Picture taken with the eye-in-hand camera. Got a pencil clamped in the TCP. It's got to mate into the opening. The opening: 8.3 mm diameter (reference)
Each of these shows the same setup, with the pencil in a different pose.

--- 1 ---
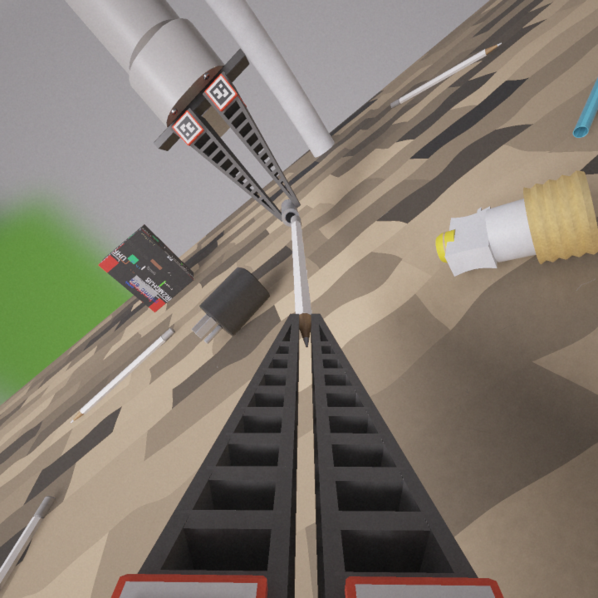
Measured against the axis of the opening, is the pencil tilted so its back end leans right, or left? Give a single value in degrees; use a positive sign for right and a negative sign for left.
-1

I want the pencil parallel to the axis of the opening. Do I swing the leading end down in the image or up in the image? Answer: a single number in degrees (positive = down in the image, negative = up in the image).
6

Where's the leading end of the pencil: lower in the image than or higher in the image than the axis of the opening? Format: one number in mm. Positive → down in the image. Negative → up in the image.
-0.8
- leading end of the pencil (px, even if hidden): (295, 219)
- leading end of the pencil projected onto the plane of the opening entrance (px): (295, 216)

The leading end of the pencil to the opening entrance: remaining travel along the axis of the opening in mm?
Can't tell exactly when looking along the axis: roughly 1 to 27 mm. A look from the side would help.

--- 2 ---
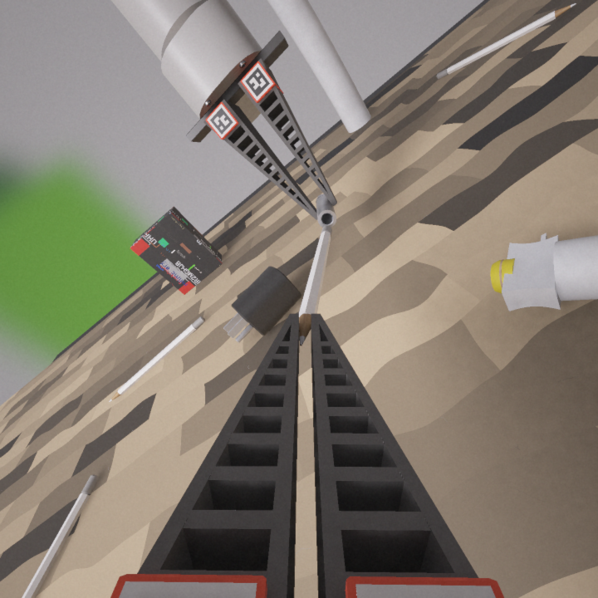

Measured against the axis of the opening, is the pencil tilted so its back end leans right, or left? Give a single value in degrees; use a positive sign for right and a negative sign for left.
-7

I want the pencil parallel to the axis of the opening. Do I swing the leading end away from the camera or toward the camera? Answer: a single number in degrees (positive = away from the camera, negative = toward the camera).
-4

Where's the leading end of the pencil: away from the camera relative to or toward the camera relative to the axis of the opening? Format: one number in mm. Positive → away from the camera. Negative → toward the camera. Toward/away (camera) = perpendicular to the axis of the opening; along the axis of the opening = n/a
7.9
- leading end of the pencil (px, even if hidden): (327, 230)
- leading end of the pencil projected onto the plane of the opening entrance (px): (327, 229)
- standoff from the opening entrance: 0.5 mm

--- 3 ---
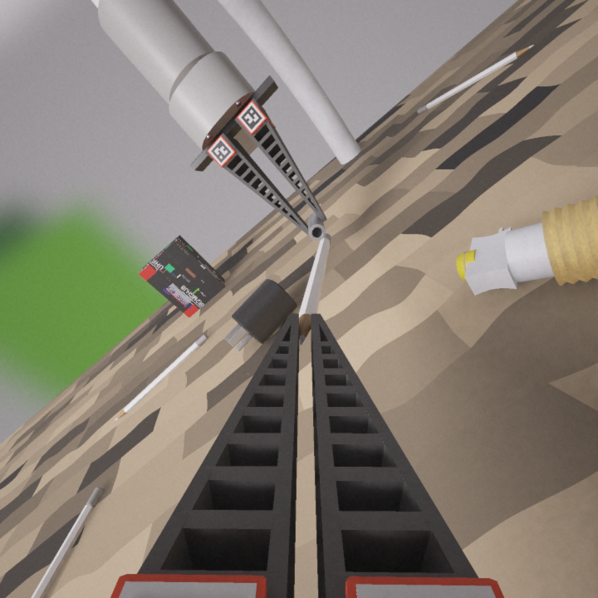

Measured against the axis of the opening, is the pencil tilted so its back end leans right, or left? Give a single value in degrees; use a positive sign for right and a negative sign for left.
-7

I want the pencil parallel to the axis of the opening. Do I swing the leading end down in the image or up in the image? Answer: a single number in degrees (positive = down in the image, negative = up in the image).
1

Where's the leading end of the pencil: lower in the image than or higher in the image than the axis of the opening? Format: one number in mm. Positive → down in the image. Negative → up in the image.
-0.7
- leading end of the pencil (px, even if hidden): (326, 237)
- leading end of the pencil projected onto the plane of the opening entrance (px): (324, 231)

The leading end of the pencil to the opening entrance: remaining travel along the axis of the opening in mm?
Can't tell exactly when looking along the axis: roughly 7 to 35 mm. A look from the side would help.

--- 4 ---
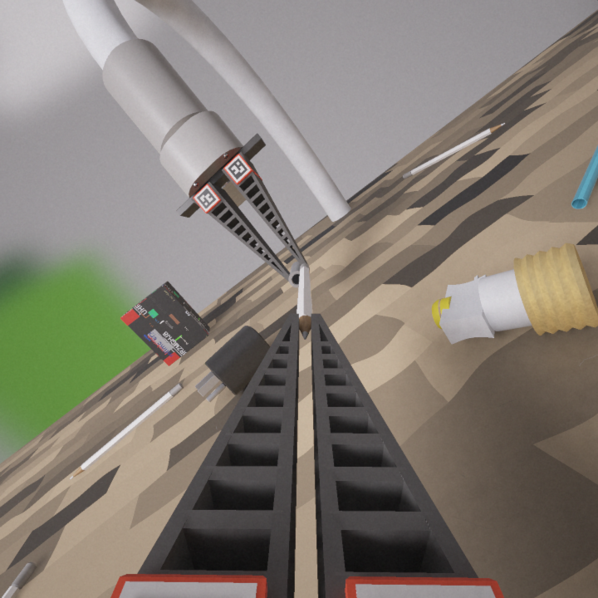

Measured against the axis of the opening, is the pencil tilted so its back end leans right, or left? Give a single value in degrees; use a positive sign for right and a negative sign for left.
0

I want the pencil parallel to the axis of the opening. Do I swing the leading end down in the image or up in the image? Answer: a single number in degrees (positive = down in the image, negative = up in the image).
0

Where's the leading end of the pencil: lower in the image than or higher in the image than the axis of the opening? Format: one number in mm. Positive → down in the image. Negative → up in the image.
-9.5
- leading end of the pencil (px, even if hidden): (304, 267)
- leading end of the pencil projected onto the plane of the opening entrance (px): (304, 267)

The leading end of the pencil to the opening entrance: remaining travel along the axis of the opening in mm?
Can't tell exactly when looking along the axis: roughly 0 to 17 mm. A look from the side would help.

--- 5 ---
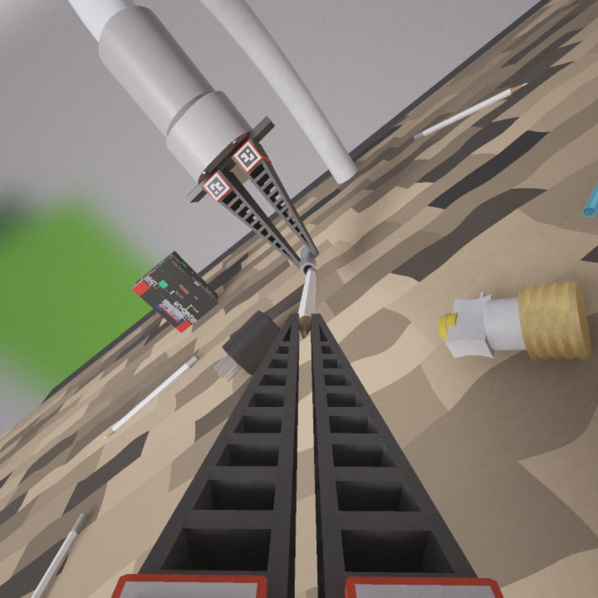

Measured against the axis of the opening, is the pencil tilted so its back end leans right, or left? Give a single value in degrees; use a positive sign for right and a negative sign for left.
-2

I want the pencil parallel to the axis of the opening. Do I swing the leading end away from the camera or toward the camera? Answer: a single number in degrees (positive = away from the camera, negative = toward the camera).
-11

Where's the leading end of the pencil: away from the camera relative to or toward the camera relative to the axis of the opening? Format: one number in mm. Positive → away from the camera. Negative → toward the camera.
-3.0
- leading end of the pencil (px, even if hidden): (312, 271)
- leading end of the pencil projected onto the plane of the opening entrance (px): (311, 266)
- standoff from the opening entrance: 12.2 mm

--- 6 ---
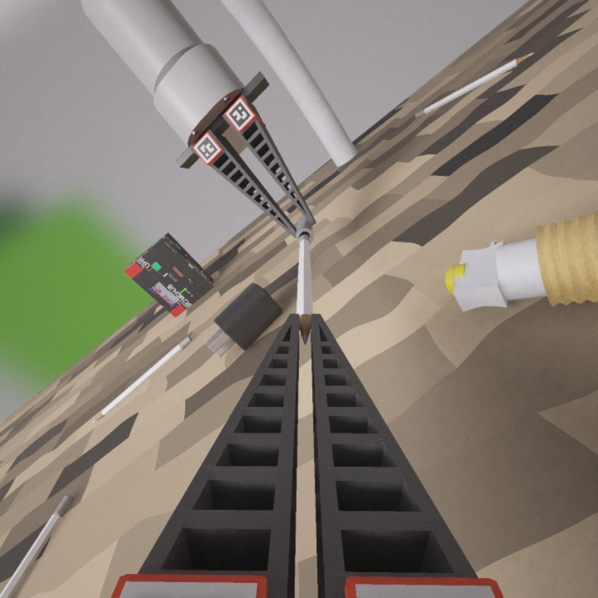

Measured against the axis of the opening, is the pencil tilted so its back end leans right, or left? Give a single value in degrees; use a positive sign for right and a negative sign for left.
0

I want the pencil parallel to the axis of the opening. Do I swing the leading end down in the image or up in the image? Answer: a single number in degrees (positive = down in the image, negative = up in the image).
0

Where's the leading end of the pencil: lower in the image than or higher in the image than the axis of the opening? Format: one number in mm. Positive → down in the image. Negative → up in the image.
0.0
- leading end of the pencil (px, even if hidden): (304, 239)
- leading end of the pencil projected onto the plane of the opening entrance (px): (304, 237)

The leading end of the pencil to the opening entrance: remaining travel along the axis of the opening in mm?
Can't tell exactly when looking along the axis: roughly 0 to 22 mm. A look from the side would help.

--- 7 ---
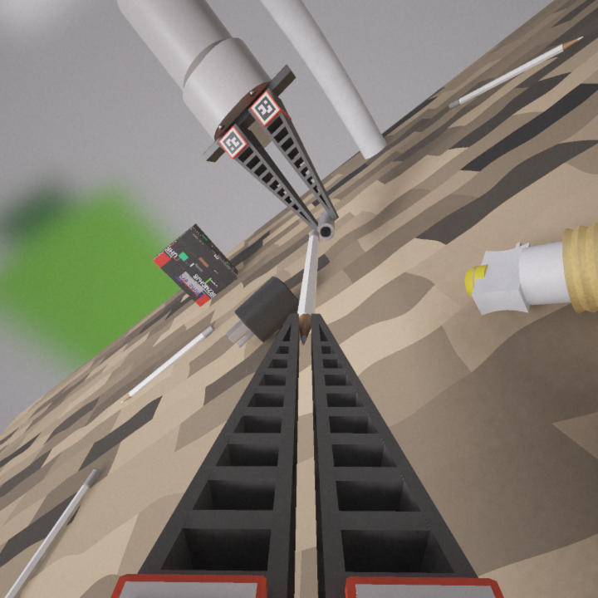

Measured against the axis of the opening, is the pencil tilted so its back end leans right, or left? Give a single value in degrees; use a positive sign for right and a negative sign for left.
2

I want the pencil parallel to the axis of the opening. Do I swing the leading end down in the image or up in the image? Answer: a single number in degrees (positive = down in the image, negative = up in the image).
0

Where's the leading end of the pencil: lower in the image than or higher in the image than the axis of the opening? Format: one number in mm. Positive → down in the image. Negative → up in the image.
-0.2
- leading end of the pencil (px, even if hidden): (314, 234)
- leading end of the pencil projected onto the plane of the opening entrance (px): (315, 231)

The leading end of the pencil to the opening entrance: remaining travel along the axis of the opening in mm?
Can't tell exactly when looking along the axis: roughly 0 to 24 mm. A look from the side would help.
